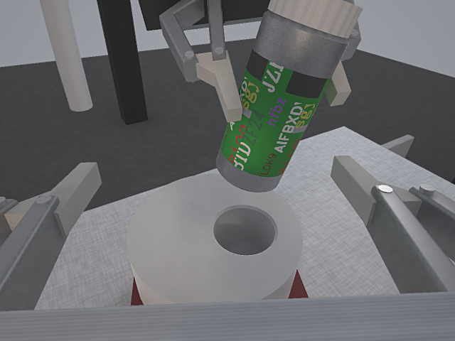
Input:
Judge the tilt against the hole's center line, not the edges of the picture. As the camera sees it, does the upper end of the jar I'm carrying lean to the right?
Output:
Yes
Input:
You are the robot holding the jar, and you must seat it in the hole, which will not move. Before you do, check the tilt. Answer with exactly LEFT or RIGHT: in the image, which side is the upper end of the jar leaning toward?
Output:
RIGHT
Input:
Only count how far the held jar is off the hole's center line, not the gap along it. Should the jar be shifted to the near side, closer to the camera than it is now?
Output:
Yes
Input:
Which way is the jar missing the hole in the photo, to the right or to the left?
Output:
It's missing it to the left.
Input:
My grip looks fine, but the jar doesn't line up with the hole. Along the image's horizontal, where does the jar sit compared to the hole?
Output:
To the left of it.
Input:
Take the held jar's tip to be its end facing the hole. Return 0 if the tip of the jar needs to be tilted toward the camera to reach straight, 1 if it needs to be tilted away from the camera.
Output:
1
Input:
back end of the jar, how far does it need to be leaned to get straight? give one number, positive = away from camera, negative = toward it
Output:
-4°
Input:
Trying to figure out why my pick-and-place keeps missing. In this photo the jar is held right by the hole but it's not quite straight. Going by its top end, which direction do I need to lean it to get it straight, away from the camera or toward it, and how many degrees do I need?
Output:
Toward the camera, 4°
